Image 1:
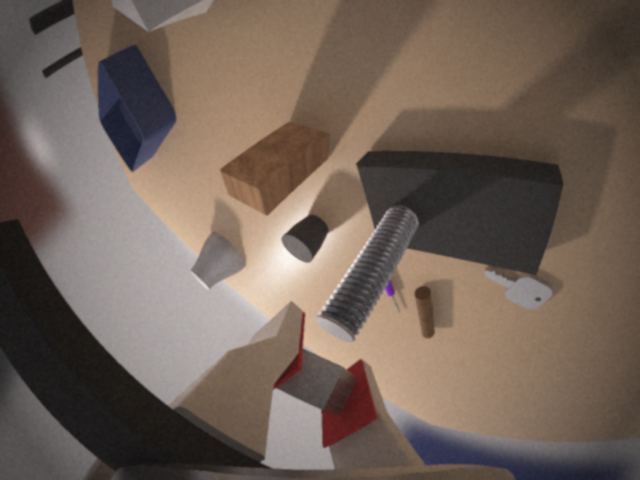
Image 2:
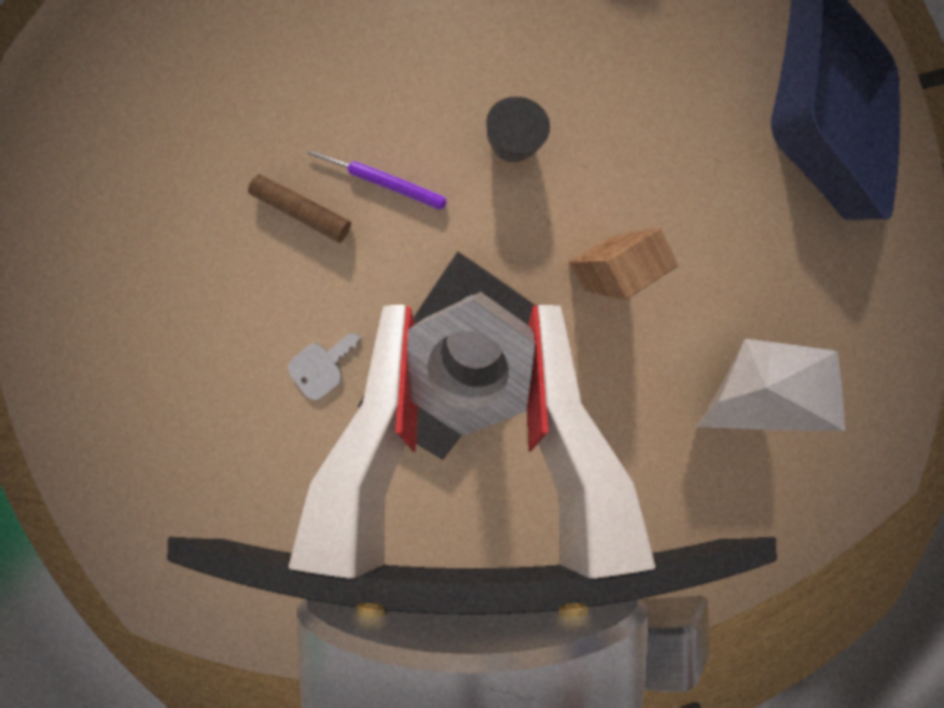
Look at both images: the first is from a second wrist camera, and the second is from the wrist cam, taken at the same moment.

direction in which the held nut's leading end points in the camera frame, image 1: [0.43, -0.75, 0.51]
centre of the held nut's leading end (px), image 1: [316, 359]
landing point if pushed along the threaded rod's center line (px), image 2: [475, 343]
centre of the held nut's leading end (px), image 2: [475, 354]
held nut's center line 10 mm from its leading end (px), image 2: [469, 366]
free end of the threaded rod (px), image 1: [334, 330]
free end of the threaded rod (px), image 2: [476, 340]
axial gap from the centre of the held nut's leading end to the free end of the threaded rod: 12 mm
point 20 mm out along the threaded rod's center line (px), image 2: [477, 358]
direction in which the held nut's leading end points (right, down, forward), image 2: [0.14, -0.26, 0.96]
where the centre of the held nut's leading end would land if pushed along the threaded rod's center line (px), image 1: [335, 330]
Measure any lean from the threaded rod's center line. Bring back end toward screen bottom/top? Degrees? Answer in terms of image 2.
Toward screen top, 2°
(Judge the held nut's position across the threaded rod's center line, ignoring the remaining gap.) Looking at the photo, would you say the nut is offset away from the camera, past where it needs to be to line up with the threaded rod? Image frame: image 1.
No
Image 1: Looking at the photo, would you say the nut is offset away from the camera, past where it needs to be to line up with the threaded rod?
No
